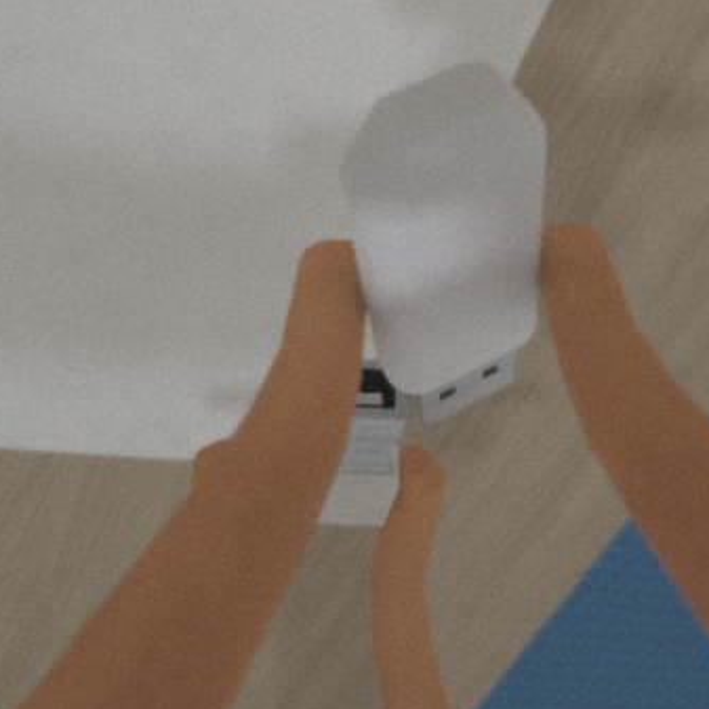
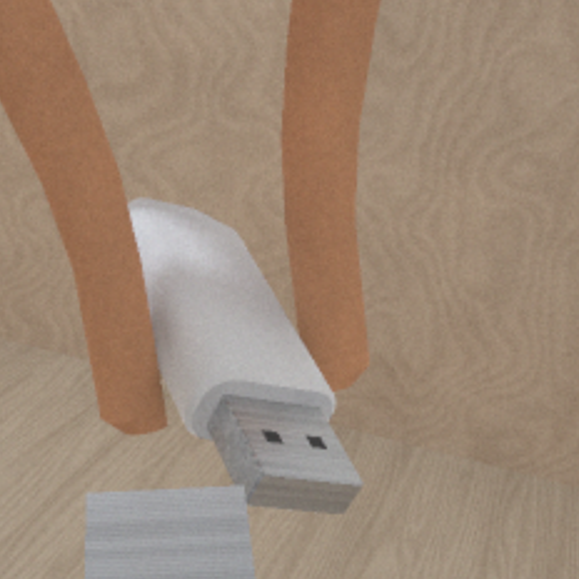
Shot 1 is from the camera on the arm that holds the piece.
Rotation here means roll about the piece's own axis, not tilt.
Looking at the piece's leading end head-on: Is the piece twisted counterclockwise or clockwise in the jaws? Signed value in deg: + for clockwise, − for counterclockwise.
25
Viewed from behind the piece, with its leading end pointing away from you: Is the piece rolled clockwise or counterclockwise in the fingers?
Counterclockwise
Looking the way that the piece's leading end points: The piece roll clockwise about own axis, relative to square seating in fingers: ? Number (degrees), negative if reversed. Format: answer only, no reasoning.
-25
